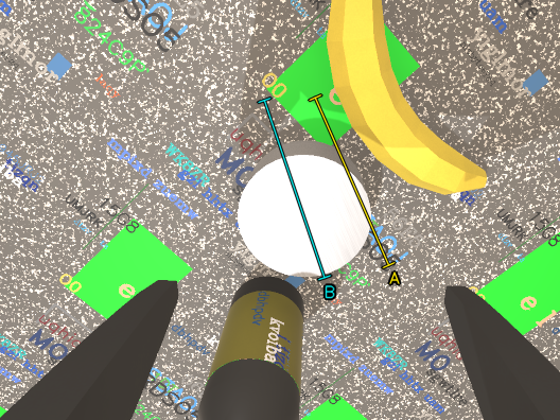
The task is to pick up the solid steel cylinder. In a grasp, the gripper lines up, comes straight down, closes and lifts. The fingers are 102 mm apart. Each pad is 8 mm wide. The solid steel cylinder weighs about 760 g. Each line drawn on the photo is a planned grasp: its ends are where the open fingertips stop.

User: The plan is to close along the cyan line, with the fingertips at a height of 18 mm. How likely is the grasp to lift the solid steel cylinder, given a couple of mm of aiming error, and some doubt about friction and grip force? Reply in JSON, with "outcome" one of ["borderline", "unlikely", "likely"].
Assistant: {"outcome": "likely"}
